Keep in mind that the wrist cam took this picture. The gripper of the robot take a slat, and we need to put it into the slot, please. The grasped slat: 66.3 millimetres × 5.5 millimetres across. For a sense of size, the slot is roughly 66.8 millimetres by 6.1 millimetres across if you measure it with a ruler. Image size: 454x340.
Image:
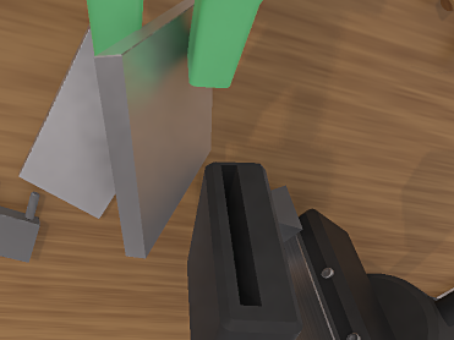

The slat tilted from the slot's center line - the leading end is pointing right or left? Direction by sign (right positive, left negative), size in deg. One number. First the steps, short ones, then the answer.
Leading end at x=175, y=195
30 mm back along its center line: x=170, y=82
If it were straight, that would be at x=188, y=89
The difference has a component of 21.1 px left
At about 4.02 px/mm, that's 21.1 / 4.02 = 5.2 mm
Its tail end leans asin(5.2 / 30) = 10° that way, so its leading end points right
Answer: 10
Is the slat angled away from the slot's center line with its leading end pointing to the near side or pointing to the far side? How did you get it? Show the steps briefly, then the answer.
If it were straight, the slat would be seen about 54° from end-on
It's seen about 63° from end-on
Its tail end leans 63 - 54 = 9° to the far side, so its leading end points to the near side
Answer: Near side
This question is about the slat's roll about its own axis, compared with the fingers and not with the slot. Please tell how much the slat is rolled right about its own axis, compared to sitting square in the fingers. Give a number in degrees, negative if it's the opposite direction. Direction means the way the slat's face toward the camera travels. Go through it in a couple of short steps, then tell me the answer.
Across its leading end, its midline runs from x=166, y=194 to x=183, y=195
Square in the fingers, that would run from x=166, y=196 to x=184, y=194
So it's rolled about 20° left
Answer: -20
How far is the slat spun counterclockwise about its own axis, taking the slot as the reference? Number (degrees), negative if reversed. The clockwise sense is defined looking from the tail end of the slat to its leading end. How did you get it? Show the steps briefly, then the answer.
Across its leading end, its midline runs from x=166, y=194 to x=183, y=195
Matched to the slot, that would run from x=166, y=196 to x=184, y=194
So it's rolled about 19° clockwise
Answer: -19
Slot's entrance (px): x=238, y=225
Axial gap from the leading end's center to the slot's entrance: 10.6 mm
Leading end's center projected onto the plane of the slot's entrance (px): x=171, y=222
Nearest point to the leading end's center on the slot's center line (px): x=246, y=198
